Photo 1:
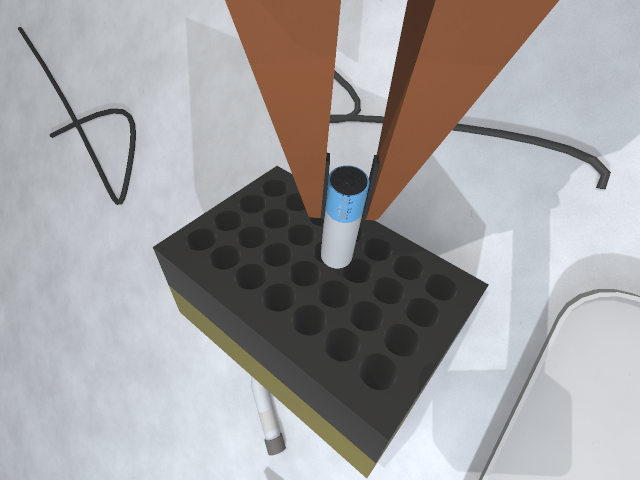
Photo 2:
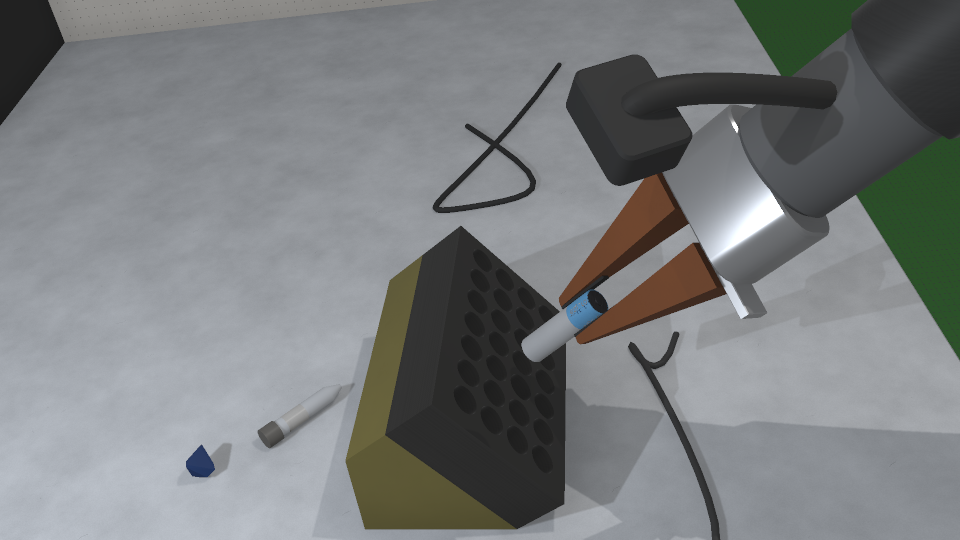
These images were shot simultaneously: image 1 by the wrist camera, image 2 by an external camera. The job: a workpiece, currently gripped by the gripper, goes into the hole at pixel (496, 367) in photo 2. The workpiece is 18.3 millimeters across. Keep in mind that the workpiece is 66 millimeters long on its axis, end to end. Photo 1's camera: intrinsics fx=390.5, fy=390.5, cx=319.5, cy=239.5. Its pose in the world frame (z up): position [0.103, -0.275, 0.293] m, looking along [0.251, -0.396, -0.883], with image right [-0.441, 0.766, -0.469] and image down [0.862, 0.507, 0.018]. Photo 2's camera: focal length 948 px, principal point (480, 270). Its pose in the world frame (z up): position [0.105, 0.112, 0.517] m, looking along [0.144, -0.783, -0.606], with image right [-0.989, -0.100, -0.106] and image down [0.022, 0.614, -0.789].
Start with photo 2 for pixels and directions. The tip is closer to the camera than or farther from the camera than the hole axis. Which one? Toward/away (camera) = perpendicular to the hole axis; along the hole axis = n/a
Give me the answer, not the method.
farther
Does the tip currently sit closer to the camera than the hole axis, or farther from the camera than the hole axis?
farther
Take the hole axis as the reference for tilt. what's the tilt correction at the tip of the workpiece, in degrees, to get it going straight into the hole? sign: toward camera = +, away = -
+9.7°
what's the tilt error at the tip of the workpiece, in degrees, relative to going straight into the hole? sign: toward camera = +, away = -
-9.7°
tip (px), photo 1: (336, 254)
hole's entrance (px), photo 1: (334, 293)
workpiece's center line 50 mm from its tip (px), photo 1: (345, 201)
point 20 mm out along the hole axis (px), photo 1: (336, 273)
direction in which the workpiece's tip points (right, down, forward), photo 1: [-0.05, 0.53, 0.84]
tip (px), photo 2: (531, 350)
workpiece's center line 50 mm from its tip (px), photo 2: (581, 313)
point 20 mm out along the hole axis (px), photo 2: (518, 353)
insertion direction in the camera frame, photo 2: [-0.71, 0.52, 0.48]
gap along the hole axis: 24.6 mm
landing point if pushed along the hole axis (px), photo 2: (505, 367)
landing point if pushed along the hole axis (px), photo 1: (333, 280)
